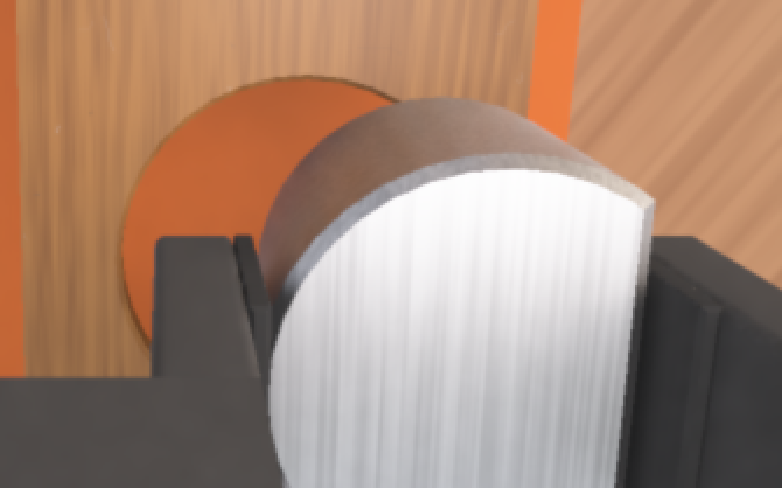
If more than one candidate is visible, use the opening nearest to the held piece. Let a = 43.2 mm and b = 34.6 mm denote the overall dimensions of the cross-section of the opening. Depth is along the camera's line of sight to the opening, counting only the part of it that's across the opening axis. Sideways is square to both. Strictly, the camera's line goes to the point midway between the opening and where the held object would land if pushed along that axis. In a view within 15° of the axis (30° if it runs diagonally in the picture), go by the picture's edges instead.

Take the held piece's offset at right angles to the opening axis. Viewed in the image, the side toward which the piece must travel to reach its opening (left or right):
Left

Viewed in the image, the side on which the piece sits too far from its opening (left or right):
Right

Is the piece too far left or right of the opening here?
right

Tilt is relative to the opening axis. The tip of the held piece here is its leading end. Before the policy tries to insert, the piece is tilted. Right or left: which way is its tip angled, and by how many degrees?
Right, 3 degrees

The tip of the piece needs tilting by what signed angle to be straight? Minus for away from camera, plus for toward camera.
+3°

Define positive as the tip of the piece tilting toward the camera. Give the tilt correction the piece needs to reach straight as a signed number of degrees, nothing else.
3

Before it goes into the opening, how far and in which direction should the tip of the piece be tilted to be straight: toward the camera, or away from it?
3° toward the camera
